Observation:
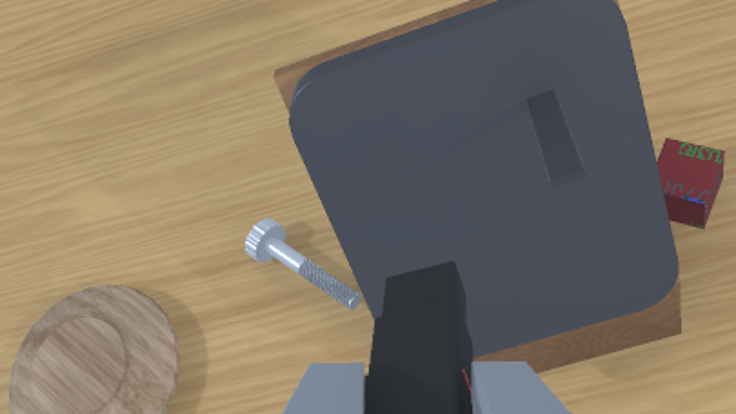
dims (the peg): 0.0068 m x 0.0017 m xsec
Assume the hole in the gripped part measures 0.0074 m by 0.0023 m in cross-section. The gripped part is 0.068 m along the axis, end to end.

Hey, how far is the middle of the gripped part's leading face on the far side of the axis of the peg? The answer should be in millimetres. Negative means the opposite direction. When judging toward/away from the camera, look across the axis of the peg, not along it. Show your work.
Leading end at (425, 286), peg at (568, 178)
Gap along the axis ≈ 11.0 mm
Pushed straight on, it lands at (423, 255)
Its miss has a component of 46.8 px away from the camera
Scale that way ≈ 4.61 px/mm
Offset = 46.8 / 4.61 = 10.2 mm
So: 10.2
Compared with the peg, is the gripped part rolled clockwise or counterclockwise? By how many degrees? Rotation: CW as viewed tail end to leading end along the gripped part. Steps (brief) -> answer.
Across its leading end, its midline runs from (391, 295) to (460, 278)
Matched to the peg, that would run from (392, 296) to (460, 277)
So it's rolled about 1° clockwise
So: 1° clockwise
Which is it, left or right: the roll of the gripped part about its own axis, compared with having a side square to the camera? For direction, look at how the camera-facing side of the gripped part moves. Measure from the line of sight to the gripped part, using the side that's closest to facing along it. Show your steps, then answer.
Across its leading end, its midline runs from (391, 295) to (460, 278)
Square to the camera, that would run from (390, 285) to (461, 288)
So it's rolled about 19° left
So: left
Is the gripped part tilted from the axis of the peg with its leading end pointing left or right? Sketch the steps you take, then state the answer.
Leading end at (425, 286)
30 mm back along its center line: (421, 384)
If it were straight, that would be at (432, 389)
The difference has a component of 9.8 px left
At about 6.25 px/mm, that's 9.8 / 6.25 = 1.6 mm
Its tail end leans asin(1.6 / 30) = 3° that way, so its leading end points right
So: right
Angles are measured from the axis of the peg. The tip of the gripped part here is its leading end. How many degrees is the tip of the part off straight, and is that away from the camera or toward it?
3°, away from the camera
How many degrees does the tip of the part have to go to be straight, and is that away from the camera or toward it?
3°, toward the camera
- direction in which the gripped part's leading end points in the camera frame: [0.06, -0.55, 0.83]
